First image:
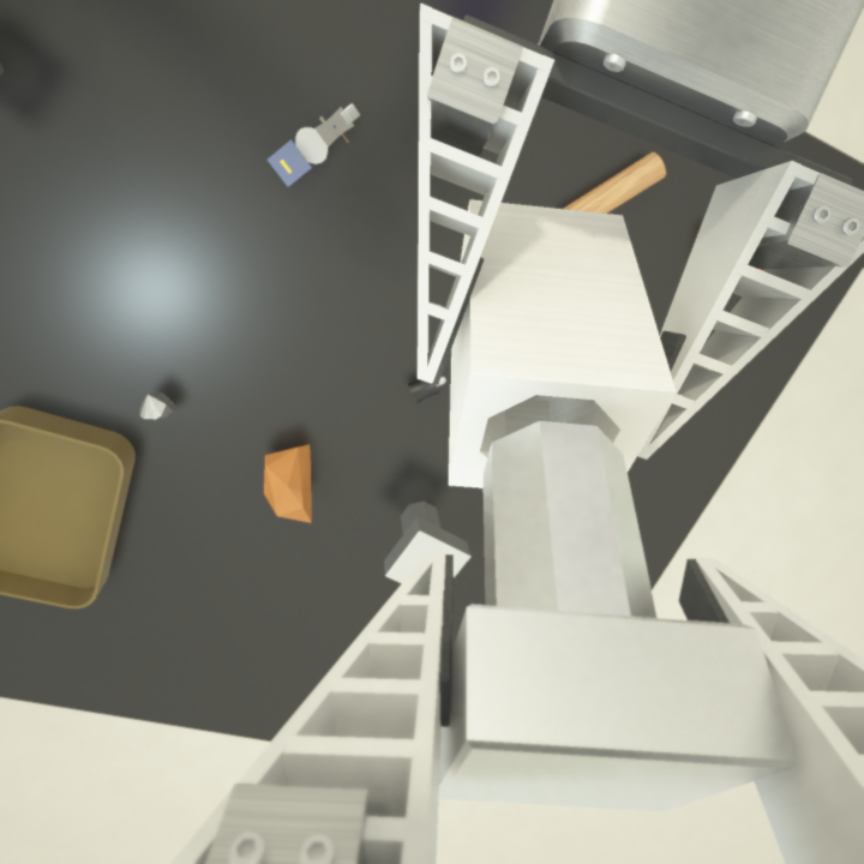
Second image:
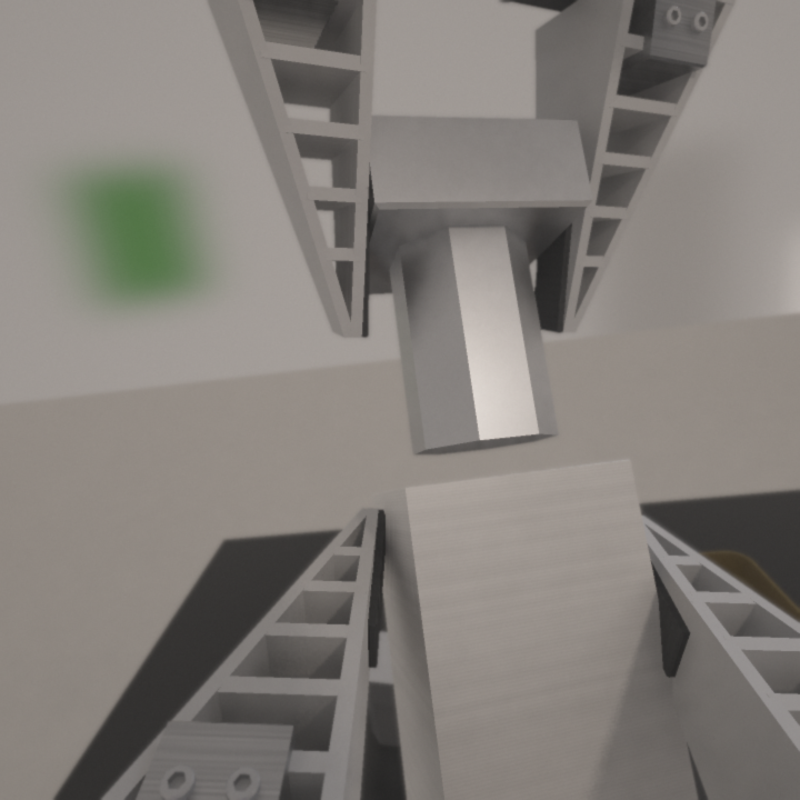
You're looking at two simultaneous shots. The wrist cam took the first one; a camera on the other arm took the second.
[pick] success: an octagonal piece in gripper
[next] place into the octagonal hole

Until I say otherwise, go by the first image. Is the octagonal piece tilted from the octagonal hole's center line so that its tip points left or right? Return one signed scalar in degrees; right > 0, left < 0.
0
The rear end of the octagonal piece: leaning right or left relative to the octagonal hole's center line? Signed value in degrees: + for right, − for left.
0
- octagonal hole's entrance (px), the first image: (547, 440)
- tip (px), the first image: (550, 464)
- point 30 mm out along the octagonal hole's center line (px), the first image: (558, 540)
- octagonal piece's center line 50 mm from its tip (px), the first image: (572, 659)
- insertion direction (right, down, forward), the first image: [0.04, -0.78, 0.63]
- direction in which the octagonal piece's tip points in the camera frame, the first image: [0.04, -0.77, 0.63]
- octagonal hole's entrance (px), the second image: (488, 478)
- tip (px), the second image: (484, 445)
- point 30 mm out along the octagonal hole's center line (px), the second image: (470, 361)
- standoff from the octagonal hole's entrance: 8 mm
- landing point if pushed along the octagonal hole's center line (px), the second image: (489, 478)
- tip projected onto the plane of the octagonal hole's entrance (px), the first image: (548, 440)
